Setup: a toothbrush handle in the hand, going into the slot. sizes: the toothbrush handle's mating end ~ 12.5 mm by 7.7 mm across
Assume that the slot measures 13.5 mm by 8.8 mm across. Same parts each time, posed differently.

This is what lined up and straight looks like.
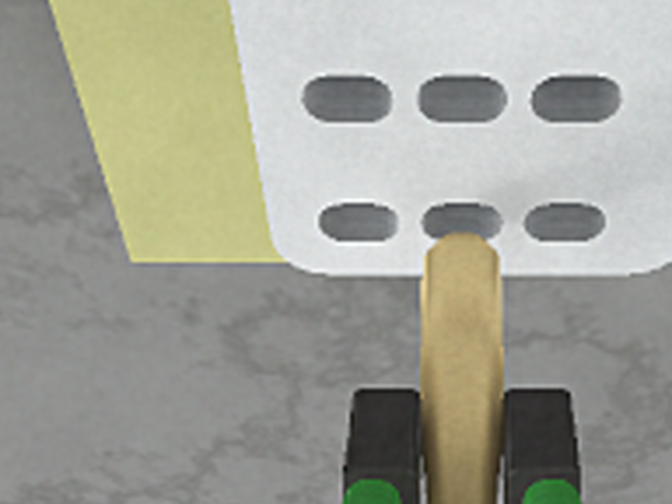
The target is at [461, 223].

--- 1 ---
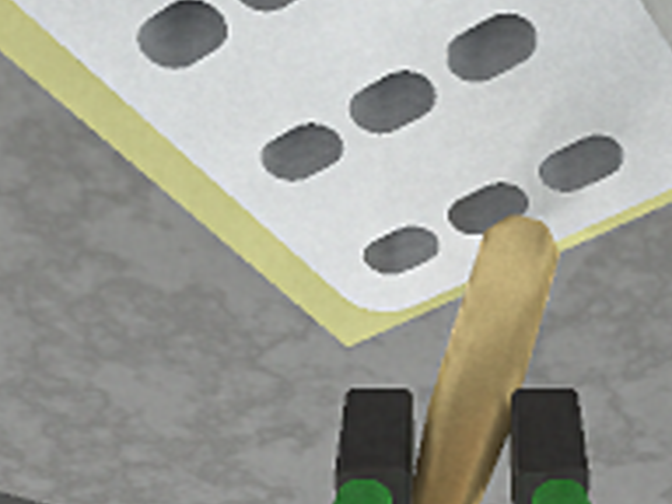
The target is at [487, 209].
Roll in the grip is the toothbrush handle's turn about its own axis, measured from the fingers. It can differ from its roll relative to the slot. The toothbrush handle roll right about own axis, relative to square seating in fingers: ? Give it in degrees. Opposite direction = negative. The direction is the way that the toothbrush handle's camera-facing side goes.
4
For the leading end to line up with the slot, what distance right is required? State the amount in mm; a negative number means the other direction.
-6.1
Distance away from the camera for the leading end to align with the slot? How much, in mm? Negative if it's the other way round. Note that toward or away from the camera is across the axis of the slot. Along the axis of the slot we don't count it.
-1.4
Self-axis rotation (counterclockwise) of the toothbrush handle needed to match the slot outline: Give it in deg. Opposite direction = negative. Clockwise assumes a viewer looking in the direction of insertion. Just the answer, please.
39
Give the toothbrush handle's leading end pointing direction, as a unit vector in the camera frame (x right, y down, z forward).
[0.26, -0.86, 0.43]

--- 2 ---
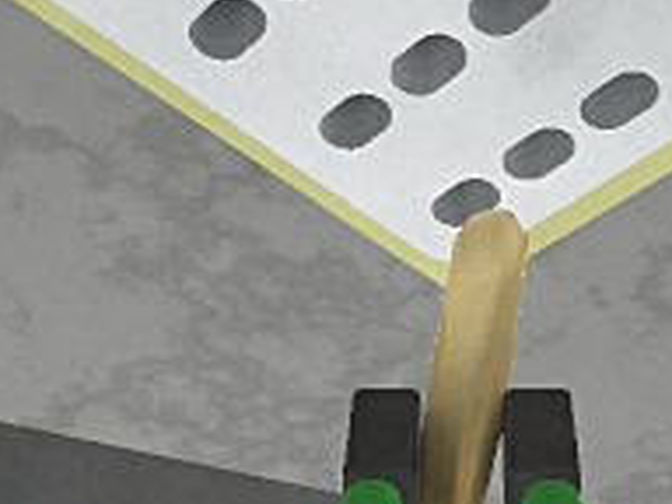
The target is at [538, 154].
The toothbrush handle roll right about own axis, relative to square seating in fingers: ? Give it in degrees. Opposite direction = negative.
-31
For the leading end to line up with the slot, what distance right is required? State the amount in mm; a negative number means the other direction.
7.1
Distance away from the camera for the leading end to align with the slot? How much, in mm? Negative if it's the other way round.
1.4
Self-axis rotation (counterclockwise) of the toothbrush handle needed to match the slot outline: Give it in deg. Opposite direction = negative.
15
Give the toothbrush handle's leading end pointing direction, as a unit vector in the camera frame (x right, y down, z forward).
[0.14, -0.89, 0.43]

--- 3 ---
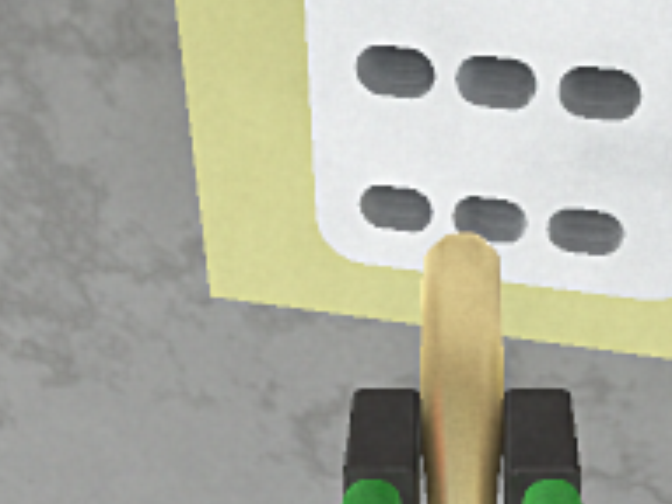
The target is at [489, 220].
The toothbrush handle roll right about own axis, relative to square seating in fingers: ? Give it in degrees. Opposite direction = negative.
0
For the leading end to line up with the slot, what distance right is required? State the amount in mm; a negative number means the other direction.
3.0
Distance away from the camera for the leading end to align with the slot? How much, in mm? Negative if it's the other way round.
4.4
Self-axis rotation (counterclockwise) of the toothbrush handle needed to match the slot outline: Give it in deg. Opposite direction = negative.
0
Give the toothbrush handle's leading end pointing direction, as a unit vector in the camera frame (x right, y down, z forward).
[0.00, -0.81, 0.59]

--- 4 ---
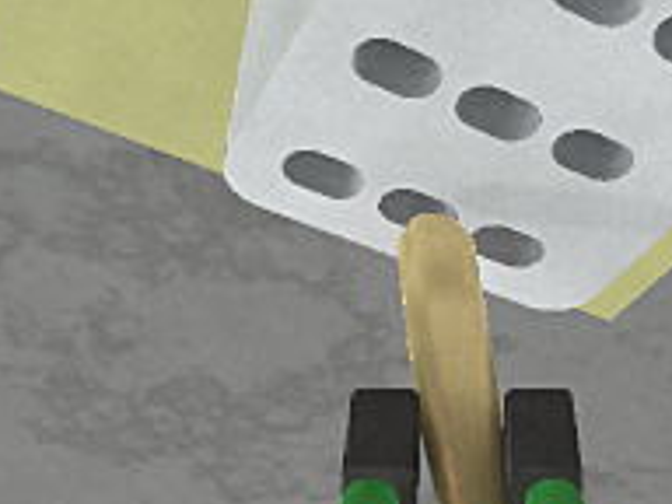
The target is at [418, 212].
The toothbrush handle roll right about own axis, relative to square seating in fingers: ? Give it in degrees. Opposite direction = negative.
15
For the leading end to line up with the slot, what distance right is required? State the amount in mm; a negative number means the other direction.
-2.4
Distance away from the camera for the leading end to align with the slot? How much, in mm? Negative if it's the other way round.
4.0
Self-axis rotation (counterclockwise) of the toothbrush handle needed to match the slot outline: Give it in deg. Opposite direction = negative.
-15
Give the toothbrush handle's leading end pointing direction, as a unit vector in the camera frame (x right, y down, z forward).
[-0.13, -0.88, 0.46]

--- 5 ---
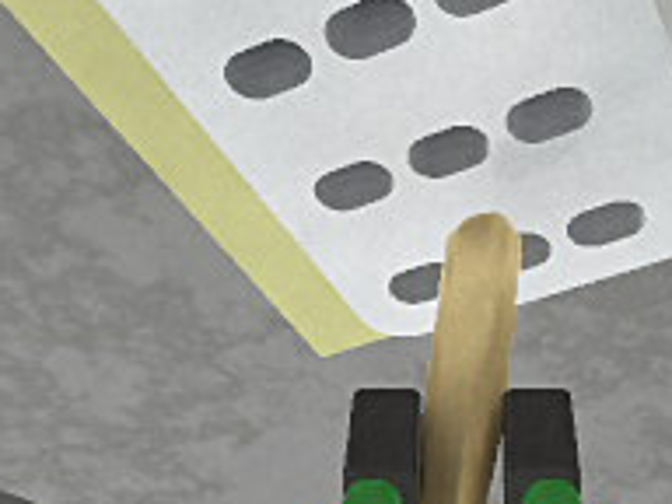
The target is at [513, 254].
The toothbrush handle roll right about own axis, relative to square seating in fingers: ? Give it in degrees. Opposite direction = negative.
-24
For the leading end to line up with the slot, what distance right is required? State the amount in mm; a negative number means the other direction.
4.3
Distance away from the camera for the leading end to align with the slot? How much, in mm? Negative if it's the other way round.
14.5
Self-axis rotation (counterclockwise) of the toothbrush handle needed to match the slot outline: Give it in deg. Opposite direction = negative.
2
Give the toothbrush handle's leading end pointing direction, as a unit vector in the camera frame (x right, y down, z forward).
[0.10, -0.88, 0.46]

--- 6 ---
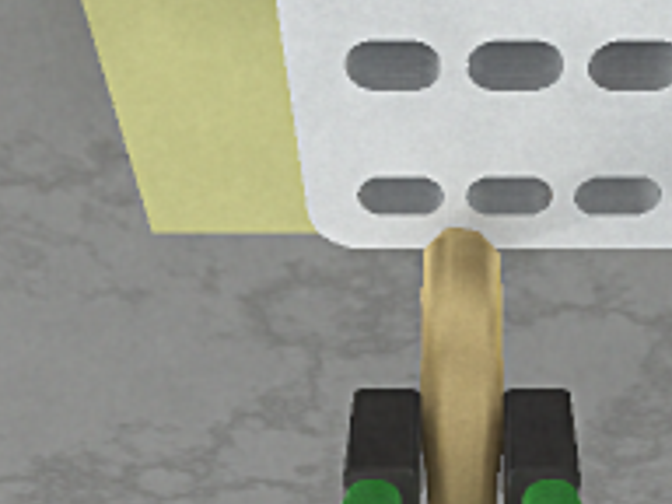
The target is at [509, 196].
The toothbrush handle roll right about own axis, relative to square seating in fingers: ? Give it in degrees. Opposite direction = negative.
14
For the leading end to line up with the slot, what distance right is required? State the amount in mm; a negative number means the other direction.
7.6
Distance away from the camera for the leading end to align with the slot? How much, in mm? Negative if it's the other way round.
-8.6
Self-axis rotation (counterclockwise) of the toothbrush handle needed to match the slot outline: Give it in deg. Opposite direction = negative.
14
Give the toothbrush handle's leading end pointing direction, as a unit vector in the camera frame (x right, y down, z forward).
[0.00, -0.83, 0.56]

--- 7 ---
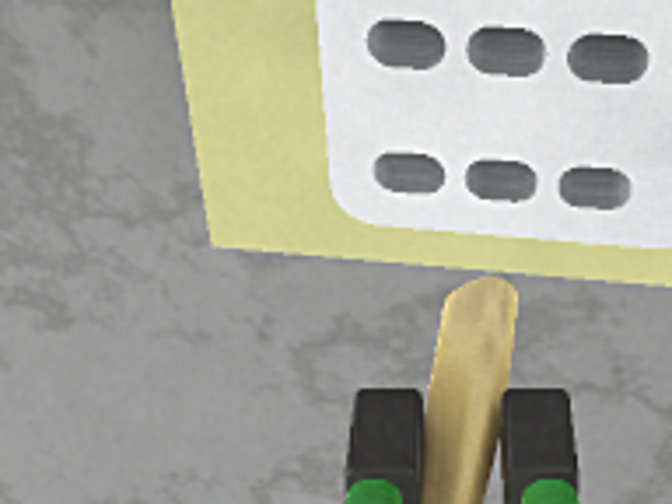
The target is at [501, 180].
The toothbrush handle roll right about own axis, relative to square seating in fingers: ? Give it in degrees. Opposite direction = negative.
-26
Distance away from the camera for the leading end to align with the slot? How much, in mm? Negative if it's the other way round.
-4.1
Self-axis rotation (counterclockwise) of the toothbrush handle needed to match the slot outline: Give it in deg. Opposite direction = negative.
-27
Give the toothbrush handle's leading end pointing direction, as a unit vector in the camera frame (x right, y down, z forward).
[0.09, -0.61, 0.79]
